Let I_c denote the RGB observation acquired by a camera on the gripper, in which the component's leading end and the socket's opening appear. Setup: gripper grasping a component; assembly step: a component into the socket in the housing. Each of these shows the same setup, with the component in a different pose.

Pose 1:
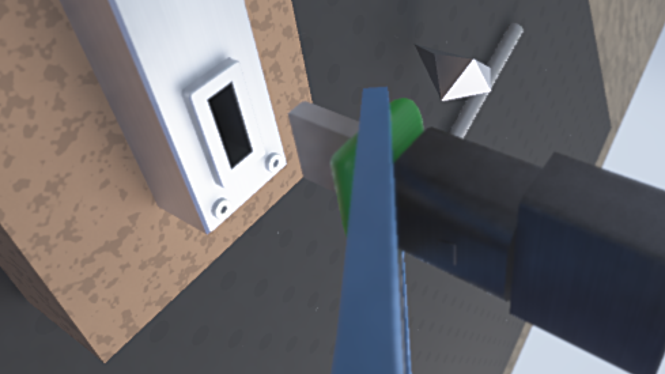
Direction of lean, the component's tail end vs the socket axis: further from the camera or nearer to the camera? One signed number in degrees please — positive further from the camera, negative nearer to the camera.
0
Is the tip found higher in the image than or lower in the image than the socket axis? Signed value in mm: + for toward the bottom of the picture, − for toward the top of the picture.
-3.7
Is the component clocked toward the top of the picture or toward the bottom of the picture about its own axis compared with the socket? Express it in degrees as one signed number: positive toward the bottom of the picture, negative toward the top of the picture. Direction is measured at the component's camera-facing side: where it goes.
0
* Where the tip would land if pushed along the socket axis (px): (225, 107)

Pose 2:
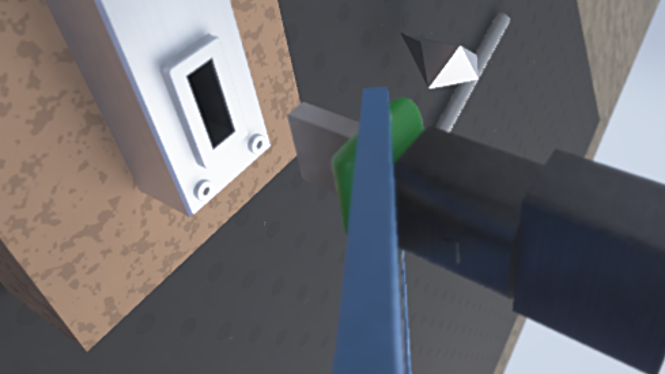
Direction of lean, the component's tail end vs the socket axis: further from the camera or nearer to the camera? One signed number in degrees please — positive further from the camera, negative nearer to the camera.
0
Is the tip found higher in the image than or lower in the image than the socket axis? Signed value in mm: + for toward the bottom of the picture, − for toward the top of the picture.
0.0
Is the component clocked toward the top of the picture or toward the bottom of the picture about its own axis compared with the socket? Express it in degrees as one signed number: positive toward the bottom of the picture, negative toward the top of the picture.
0
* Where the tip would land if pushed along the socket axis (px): (212, 105)
